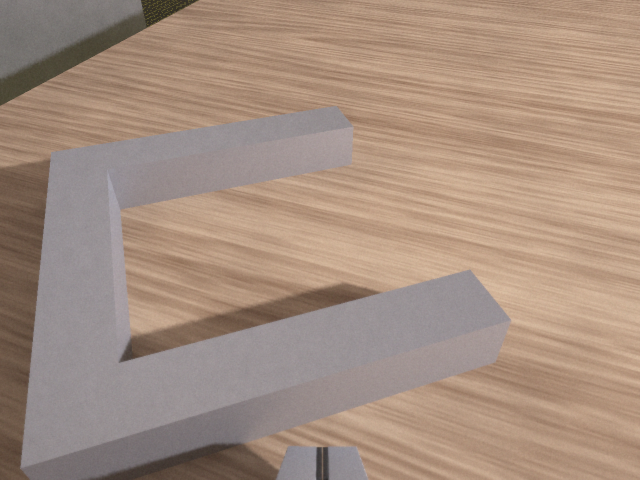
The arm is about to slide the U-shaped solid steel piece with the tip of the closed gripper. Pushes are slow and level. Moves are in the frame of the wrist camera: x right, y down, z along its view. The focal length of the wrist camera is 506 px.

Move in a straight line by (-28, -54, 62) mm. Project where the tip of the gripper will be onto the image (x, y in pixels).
(248, 263)

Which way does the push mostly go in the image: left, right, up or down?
up

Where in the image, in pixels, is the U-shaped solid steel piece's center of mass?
(199, 250)

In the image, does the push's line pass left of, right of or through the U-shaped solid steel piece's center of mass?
Right of it

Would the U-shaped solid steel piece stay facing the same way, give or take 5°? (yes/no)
no
